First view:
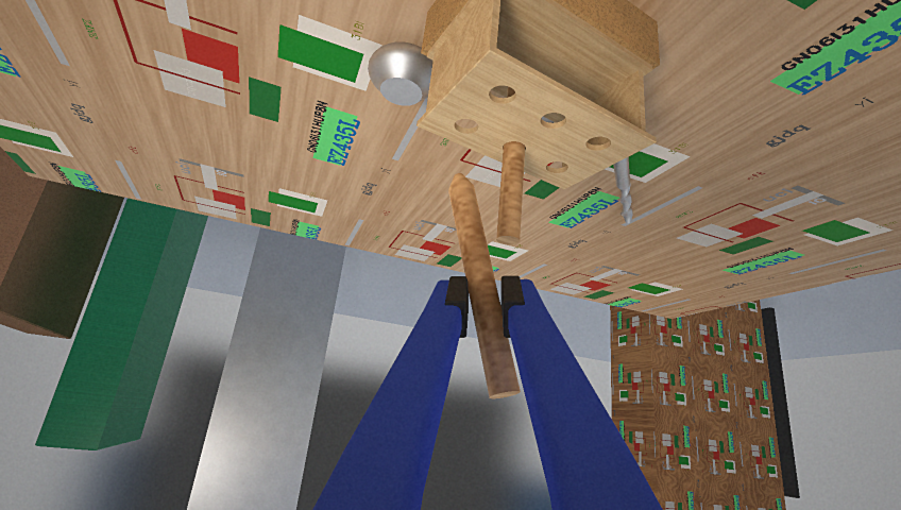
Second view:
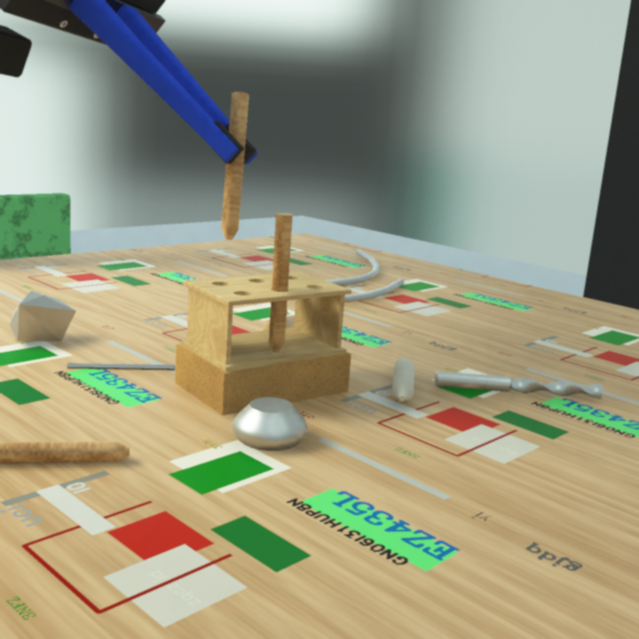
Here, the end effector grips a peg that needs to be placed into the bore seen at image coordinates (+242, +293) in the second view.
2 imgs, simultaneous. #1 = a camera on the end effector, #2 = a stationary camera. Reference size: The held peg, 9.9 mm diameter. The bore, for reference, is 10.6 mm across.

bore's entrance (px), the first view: [466, 126]
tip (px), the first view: [458, 176]
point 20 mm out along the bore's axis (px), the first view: [462, 166]
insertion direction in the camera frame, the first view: [0.10, -0.93, 0.34]
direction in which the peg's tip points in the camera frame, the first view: [-0.16, -0.88, 0.44]
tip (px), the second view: [229, 239]
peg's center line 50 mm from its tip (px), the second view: [235, 153]
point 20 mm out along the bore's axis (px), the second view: [244, 259]
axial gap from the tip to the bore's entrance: 30 mm
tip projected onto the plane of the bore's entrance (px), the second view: [226, 290]
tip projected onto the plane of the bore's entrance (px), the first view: [465, 111]
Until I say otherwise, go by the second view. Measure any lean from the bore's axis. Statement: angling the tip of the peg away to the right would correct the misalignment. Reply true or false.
true
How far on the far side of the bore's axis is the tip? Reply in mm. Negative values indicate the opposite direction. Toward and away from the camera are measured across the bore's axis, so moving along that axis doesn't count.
4
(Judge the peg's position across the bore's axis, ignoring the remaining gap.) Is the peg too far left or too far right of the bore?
left
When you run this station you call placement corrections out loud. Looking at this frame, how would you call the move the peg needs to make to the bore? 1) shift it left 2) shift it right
2
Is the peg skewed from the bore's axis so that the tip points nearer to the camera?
yes
